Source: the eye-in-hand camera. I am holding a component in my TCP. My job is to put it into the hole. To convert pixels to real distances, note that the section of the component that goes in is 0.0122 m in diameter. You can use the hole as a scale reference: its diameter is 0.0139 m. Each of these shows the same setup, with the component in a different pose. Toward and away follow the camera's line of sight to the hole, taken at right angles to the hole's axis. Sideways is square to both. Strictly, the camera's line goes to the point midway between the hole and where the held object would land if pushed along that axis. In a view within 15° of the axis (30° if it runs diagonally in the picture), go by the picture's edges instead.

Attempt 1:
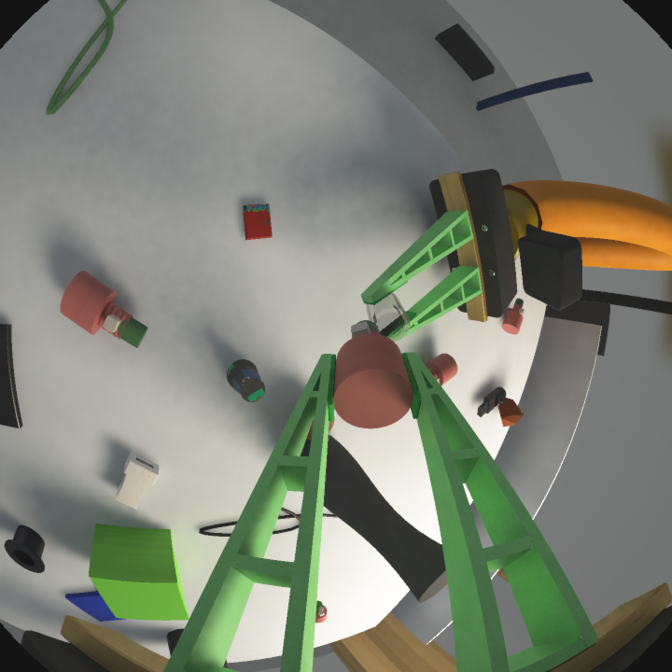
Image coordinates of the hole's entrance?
(390, 325)
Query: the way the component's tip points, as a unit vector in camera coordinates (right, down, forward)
[0.04, -0.47, 0.88]

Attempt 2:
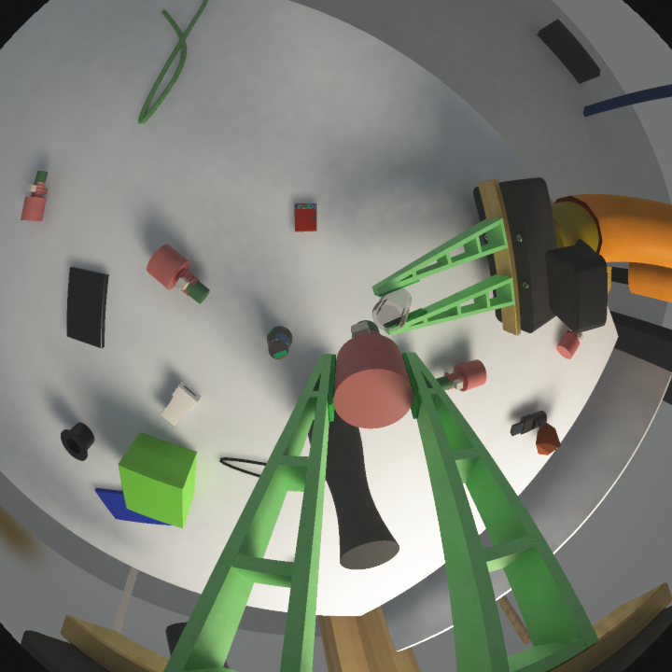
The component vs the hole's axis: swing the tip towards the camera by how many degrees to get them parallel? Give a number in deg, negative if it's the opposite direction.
10
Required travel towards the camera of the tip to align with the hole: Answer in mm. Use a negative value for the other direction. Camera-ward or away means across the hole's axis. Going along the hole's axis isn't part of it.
-2.5
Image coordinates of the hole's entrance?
(388, 316)
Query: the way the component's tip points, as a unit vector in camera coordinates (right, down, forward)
[0.04, -0.47, 0.88]

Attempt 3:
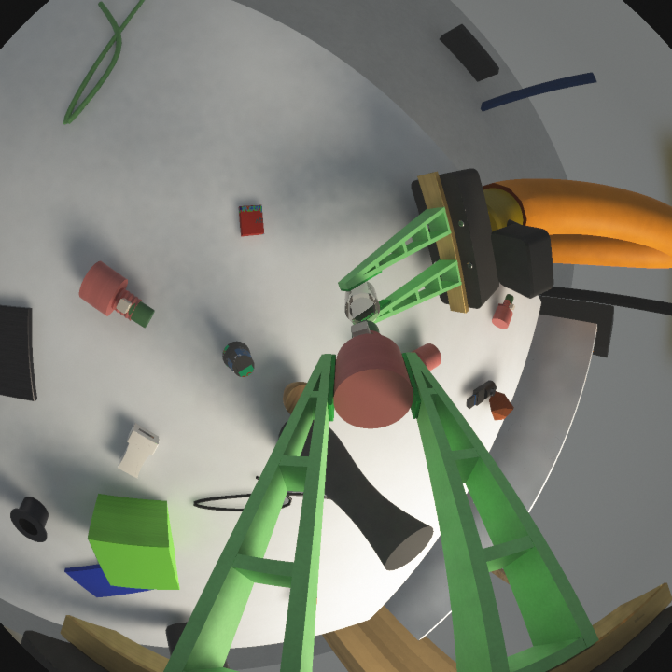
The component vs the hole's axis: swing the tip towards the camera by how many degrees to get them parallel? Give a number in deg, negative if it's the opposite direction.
0
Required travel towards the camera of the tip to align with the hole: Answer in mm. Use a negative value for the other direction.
0.0
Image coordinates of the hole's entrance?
(362, 309)
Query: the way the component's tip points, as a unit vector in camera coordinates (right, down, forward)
[0.04, -0.47, 0.88]

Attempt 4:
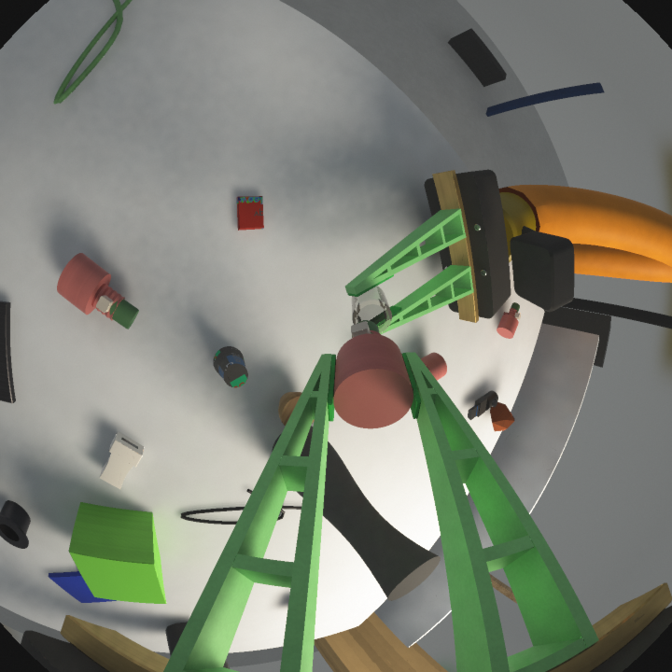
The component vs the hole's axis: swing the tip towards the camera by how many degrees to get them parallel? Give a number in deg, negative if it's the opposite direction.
0
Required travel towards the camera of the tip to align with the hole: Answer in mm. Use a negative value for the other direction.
2.2
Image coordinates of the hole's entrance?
(372, 318)
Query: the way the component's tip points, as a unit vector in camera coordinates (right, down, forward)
[0.04, -0.47, 0.88]

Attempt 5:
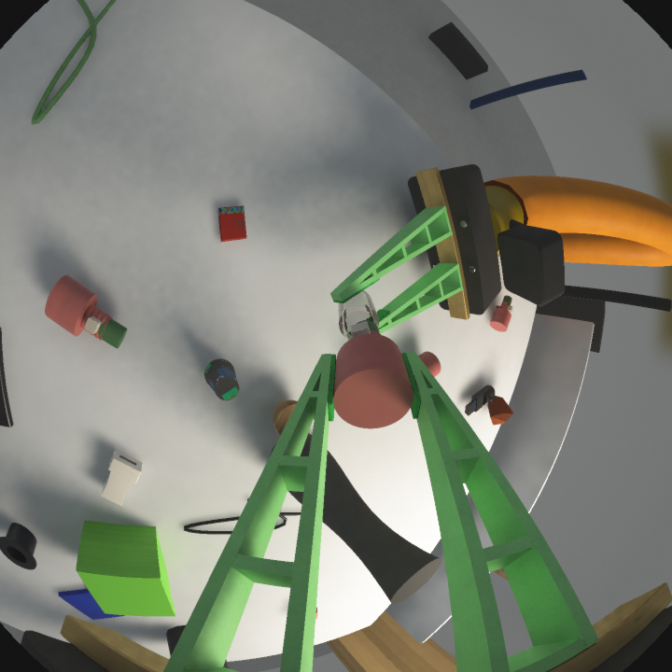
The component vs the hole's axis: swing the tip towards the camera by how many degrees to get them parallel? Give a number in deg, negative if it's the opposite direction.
1
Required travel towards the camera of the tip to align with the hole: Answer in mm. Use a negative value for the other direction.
1.2
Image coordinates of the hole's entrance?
(359, 324)
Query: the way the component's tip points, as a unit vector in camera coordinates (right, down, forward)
[0.04, -0.47, 0.88]

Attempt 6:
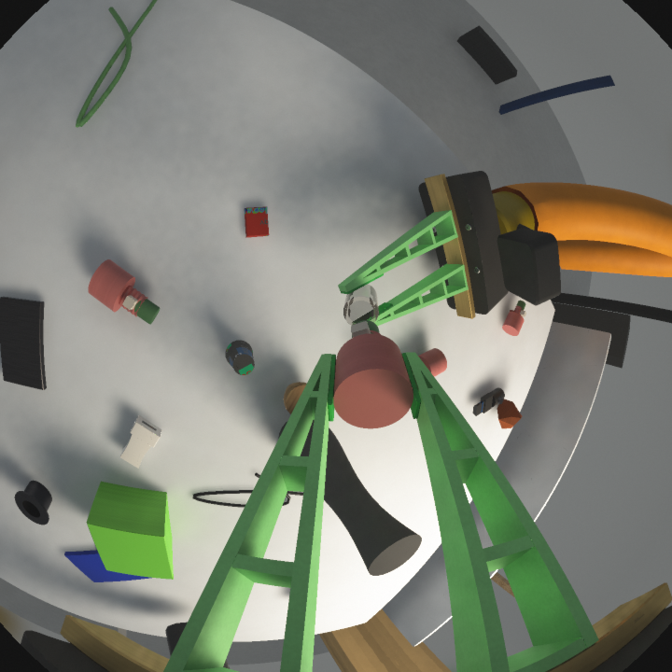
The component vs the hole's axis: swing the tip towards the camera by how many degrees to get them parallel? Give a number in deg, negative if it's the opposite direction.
0
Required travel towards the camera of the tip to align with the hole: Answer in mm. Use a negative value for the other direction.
-1.2
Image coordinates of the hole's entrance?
(360, 312)
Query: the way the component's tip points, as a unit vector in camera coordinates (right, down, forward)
[0.04, -0.47, 0.88]

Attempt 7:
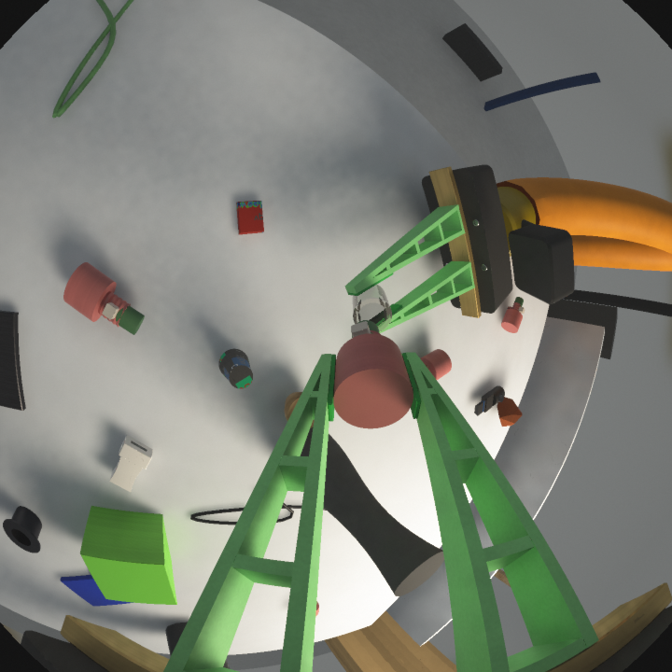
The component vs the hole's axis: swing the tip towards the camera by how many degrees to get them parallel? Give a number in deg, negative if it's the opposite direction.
0
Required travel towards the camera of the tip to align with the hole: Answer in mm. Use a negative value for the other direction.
2.2
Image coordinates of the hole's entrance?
(372, 316)
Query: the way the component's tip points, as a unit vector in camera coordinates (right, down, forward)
[0.04, -0.47, 0.88]

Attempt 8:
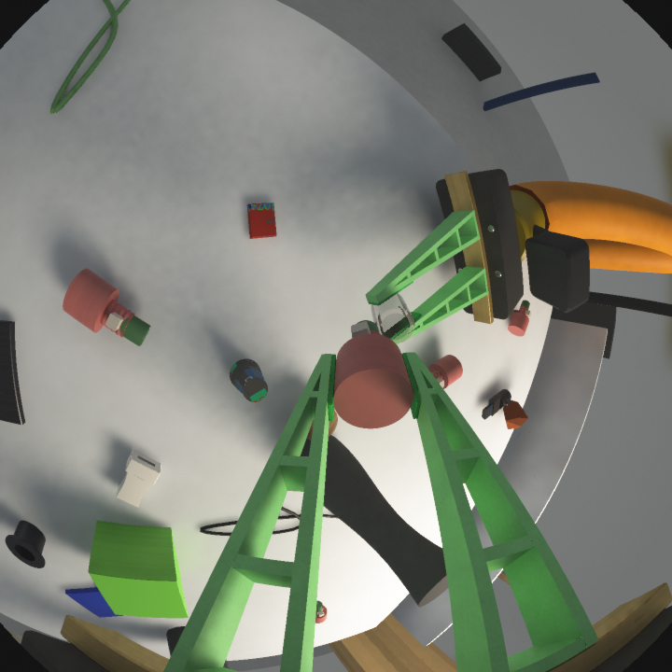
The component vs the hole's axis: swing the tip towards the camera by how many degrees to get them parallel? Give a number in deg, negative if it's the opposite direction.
0
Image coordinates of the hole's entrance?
(395, 326)
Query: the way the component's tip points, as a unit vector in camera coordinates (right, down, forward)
[0.04, -0.47, 0.88]
